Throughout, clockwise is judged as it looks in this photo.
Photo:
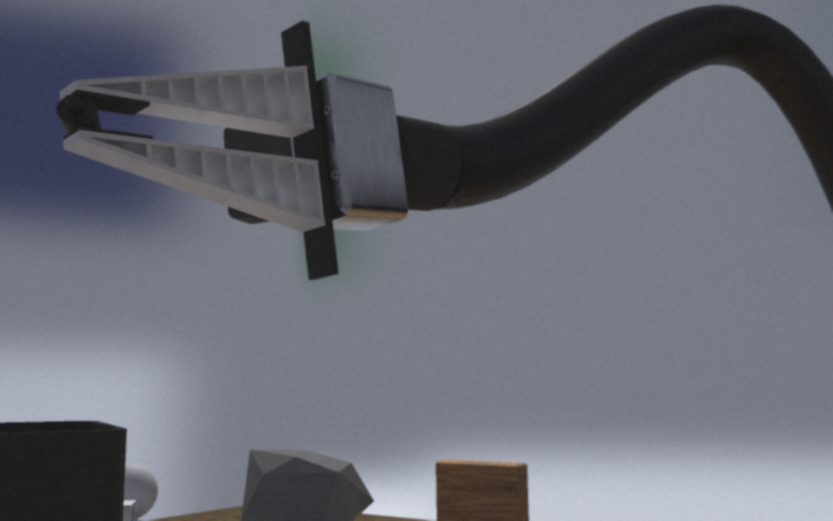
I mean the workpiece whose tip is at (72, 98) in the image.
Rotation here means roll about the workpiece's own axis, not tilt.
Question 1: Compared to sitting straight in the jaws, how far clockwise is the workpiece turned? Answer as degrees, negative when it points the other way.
16
